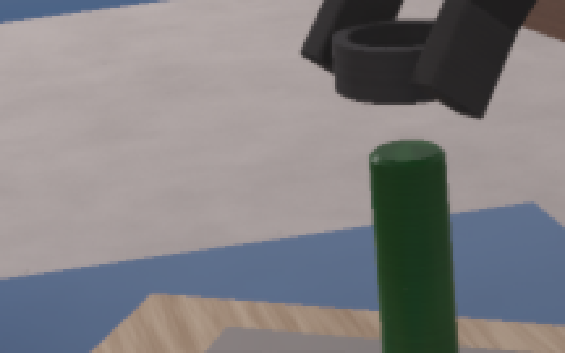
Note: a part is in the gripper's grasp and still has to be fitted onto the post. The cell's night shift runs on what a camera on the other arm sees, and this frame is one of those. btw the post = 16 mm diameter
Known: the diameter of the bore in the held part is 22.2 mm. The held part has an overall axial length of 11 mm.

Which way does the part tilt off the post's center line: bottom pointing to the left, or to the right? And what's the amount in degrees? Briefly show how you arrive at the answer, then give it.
Bottom at (403, 86)
10 mm back along its center line: (400, 37)
If it were straight, that would be at (400, 37)
The difference has a component of 0.2 px to the right
At about 4.92 px/mm, that's 0.2 / 4.92 = 0.0 mm
Its upper end leans asin(0.0 / 10) = 0° that way
Answer: 0°
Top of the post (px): (406, 149)
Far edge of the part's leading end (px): (402, 68)
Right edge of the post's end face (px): (440, 148)
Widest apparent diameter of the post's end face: 67 px
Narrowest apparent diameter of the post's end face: 20 px
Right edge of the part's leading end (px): (473, 82)
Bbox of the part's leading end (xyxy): [335, 68, 472, 105]
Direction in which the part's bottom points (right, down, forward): [0.07, 1.00, 0.07]
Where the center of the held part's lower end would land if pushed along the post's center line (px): (408, 151)
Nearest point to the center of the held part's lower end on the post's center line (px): (402, 84)
